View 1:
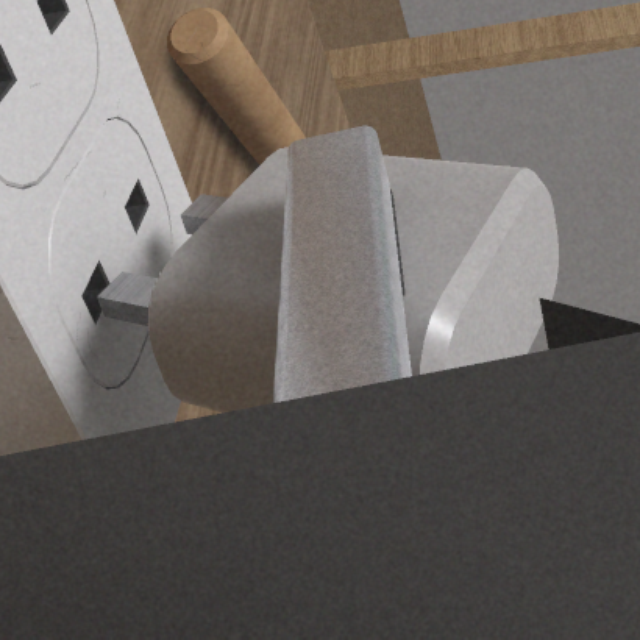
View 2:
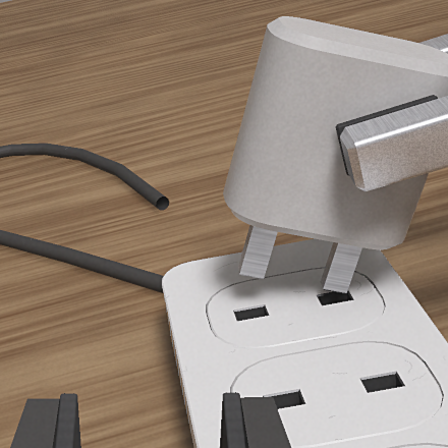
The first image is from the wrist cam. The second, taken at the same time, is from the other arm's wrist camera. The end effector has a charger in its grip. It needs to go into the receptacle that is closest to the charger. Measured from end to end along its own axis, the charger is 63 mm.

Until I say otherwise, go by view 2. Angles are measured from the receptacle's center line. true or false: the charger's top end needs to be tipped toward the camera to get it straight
true

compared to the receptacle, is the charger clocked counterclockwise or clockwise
clockwise

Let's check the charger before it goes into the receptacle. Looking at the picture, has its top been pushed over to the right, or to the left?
Right

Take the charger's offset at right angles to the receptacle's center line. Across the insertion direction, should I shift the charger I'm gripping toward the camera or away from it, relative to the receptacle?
I should shift it toward the camera.

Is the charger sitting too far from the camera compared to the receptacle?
Yes

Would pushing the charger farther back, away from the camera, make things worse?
Yes
